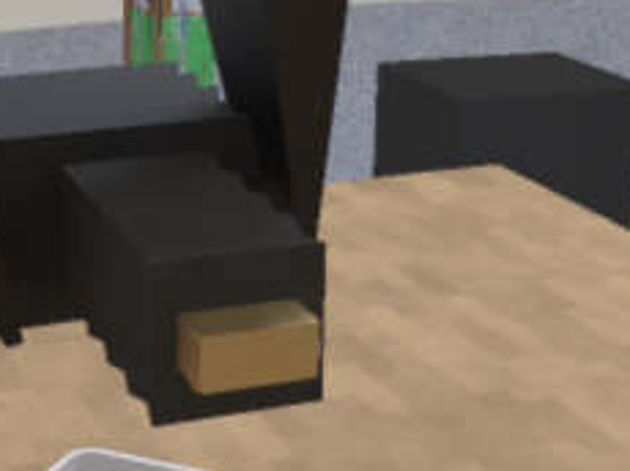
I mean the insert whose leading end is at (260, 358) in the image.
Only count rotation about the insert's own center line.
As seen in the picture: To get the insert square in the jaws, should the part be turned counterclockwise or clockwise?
Counterclockwise
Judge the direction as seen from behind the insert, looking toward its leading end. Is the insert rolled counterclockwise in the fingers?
Yes
